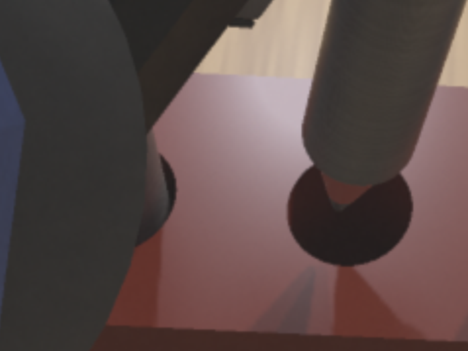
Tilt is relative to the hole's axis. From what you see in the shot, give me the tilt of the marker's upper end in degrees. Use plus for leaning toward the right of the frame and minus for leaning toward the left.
9°
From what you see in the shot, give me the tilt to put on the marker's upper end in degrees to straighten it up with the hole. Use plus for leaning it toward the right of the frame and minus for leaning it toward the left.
-9°
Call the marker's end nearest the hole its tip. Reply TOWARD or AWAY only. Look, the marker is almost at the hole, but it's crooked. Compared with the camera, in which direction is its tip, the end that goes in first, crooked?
AWAY
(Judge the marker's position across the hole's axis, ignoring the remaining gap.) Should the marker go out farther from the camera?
Yes
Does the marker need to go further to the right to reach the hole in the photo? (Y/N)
Y
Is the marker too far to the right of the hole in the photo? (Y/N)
N
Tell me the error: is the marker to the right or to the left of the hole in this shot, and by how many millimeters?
To the left, 2 millimeters
